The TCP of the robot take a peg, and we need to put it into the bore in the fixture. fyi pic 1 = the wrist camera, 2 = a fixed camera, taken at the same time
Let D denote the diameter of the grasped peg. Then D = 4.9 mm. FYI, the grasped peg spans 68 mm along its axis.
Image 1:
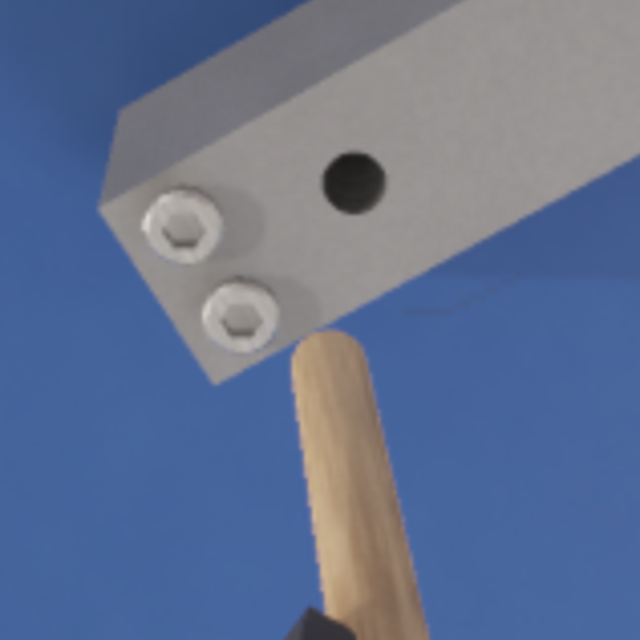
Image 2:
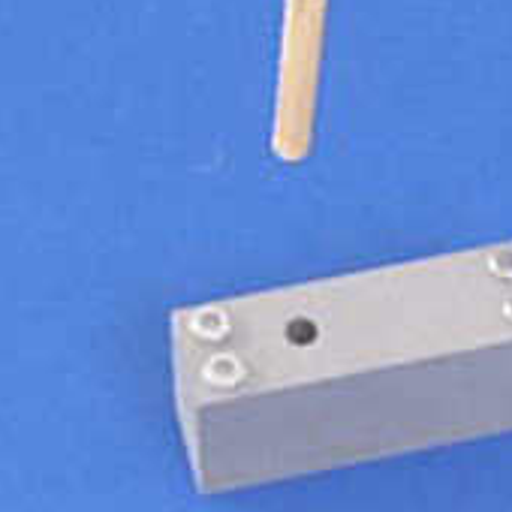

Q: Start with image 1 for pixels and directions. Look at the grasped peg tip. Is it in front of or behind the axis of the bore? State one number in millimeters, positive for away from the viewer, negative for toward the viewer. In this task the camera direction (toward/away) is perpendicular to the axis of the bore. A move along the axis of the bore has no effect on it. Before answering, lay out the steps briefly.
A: Image 1: tip at x=328, y=362, bore at x=354, y=183
Image 2: tip at x=290, y=148, bore at x=301, y=331
Let g be the gap along the axis, d the offset away from image 1's camera, and s the offset to the right in image 1
s ≈ -2.7 mm
In image 1 it looks 11.4 mm out along the axis: 0.31 g + 0.95 d + 0.02 s = 11.4
In image 2 it looks 26.1 mm out along the axis: 0.56 g - 0.81 d - 0.16 s = 26.1
Solving: g = 43.0 mm, d = -2.0 mm
Final answer: -2.0

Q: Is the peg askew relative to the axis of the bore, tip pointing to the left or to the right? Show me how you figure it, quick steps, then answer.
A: Tip at x=328, y=362
30 mm back along its center line: x=366, y=567
If it were straight, that would be at x=337, y=578
The difference has a component of 29.2 px to the right
At about 18.62 px/mm, that's 29.2 / 18.62 = 1.6 mm
Its tail end leans asin(1.6 / 30) = 3° that way, so its tip points to the left
Final answer: Left

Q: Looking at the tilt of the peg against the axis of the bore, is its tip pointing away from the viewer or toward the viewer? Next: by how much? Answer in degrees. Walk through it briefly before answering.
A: Tip at x=328, y=362
30 mm back along its center line: x=366, y=567
If it were straight, that would be at x=337, y=578
The difference has a component of 9.6 px toward the viewer
At about 16.45 px/mm, that's 9.6 / 16.45 = 0.6 mm
Its tail end leans asin(0.6 / 30) = 1° that way, so its tip points away from the viewer
Final answer: 1° away
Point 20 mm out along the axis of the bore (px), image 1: x=361, y=268
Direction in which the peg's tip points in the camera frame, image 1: [-0.09, -0.45, 0.89]
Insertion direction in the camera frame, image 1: [-0.04, -0.47, 0.88]
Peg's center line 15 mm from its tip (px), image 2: x=298, y=78
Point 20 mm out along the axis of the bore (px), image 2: x=303, y=256
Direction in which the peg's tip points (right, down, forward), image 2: [-0.04, 0.45, 0.89]
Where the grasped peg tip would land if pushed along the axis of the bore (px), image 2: x=287, y=317
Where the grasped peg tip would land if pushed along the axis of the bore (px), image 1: x=320, y=160
